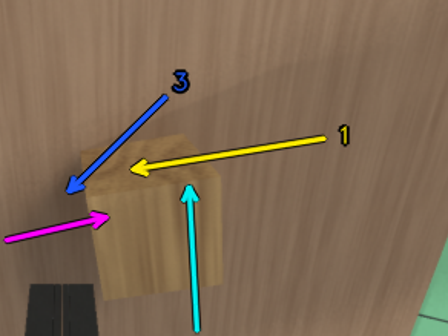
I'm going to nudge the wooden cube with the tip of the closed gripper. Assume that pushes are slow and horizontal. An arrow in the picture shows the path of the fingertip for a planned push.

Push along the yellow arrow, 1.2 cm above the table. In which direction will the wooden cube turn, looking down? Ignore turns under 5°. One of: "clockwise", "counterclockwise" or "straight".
counterclockwise
